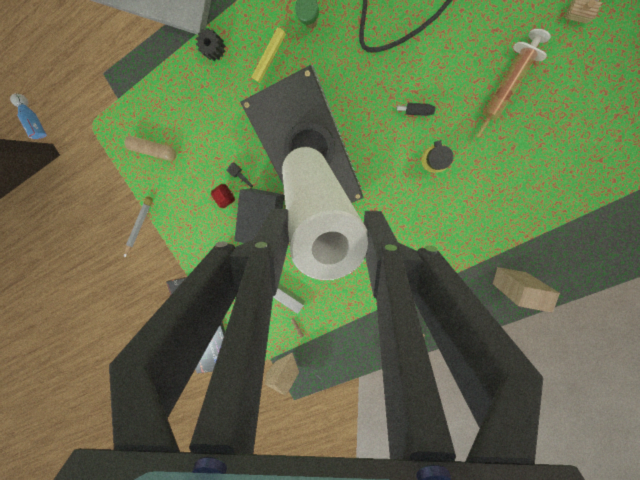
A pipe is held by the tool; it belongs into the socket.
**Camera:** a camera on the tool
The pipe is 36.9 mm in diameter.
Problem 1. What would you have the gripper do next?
Swing the pipe's tail end 9° left, pivoting on its tip. Shift the pipe 4 mm up in the image. Then push it straight in.
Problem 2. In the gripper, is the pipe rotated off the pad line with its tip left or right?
left
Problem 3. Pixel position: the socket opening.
(309, 149)
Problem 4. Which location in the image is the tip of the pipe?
(305, 170)
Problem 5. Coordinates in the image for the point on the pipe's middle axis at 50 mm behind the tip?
(311, 191)
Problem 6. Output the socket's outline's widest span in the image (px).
39 px
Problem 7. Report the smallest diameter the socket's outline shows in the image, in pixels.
37 px
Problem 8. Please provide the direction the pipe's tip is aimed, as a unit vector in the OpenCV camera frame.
[-0.14, -0.48, 0.86]
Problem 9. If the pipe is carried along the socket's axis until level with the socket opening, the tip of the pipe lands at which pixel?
(309, 153)
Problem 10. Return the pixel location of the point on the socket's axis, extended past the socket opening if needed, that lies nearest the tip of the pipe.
(304, 165)
